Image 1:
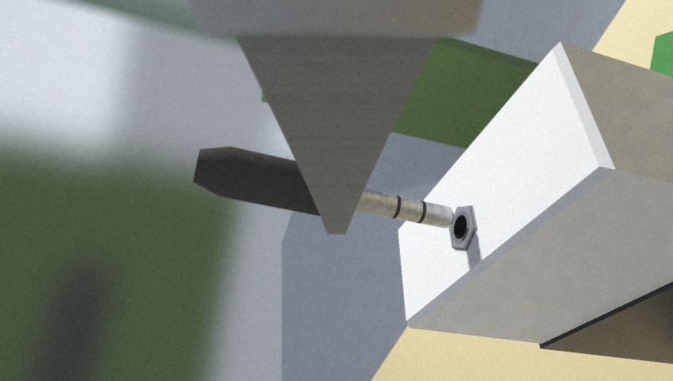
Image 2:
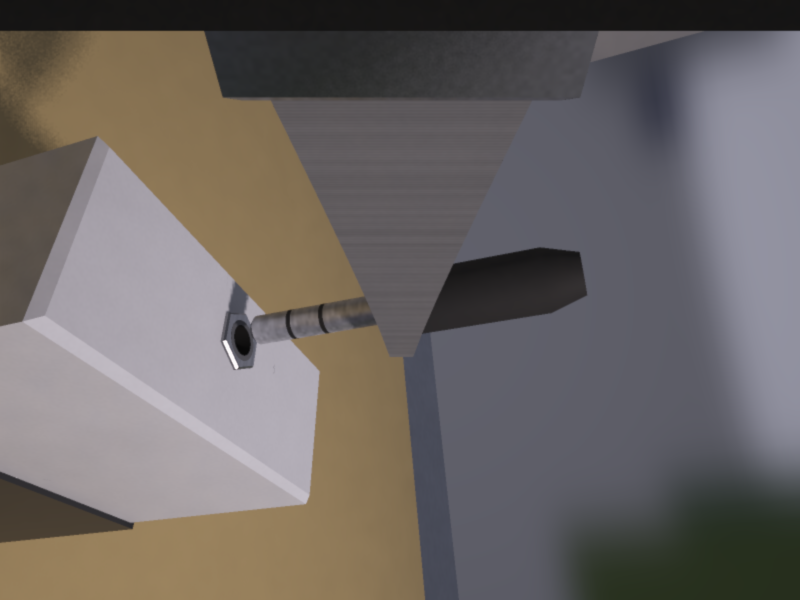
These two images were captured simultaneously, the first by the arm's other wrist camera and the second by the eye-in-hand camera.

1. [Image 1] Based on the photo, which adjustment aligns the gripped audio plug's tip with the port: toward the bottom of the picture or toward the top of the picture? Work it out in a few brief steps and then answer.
Leading end at (449, 218), port at (460, 227)
Gap along the axis ≈ 5.0 mm
Pushed straight in, it lands at (465, 221)
Its miss has a component of 6.8 px toward the top of the picture
Scale that way ≈ 3.49 px/mm
Offset = 6.8 / 3.49 = 1.9 mm
Answer: down
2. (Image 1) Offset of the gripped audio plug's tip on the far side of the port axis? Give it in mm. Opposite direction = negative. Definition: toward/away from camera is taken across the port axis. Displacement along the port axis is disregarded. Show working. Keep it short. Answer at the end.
Image 1: leading end at (449, 218), port at (460, 227)
Image 2: leading end at (255, 330), port at (242, 340)
Let g be the gap along the axis, d the offset away from image 1's camera, and s the offset downward in image 1
s ≈ -1.9 mm
In image 1 it looks 3.2 mm out along the axis: 0.87 g + 0.5 d = 3.2
In image 2 it looks -1.6 mm across the axis (down is positive): 0.94 d - 0.33 s = -1.6
Solving: g = 5.0 mm, d = -2.4 mm
Answer: -2.4
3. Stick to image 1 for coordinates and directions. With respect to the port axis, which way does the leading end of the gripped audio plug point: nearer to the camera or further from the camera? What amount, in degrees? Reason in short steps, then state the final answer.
If it were straight, the gripped audio plug would be seen about 61° from end-on
It's seen about 62° from end-on
Its rear end leans 62 - 61 = 1° further from the camera, so its leading end points nearer to the camera
Answer: 1 degree nearer
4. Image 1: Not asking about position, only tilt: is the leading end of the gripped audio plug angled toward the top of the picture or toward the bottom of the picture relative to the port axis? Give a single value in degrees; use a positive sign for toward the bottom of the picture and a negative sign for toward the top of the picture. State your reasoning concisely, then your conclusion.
Leading end at (449, 218)
50 mm back along its center line: (276, 182)
If it were straight, that would be at (275, 185)
The difference has a component of 3.4 px toward the top of the picture
At about 3.92 px/mm, that's 3.4 / 3.92 = 0.9 mm
Its rear end leans asin(0.9 / 50) = 1° that way, so its leading end points toward the bottom of the picture
Answer: 1
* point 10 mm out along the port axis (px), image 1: (429, 221)
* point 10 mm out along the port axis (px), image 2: (282, 332)
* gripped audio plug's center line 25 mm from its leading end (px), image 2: (361, 312)
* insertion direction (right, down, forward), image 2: [-0.95, 0.18, 0.26]
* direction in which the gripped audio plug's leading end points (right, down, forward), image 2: [-0.95, 0.17, 0.27]
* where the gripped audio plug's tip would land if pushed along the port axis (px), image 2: (235, 334)
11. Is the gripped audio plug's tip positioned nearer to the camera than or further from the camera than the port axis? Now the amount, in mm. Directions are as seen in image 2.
2.6 mm nearer
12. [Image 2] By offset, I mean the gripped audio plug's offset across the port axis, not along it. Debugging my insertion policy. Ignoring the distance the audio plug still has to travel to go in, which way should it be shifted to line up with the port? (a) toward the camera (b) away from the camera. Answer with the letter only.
b
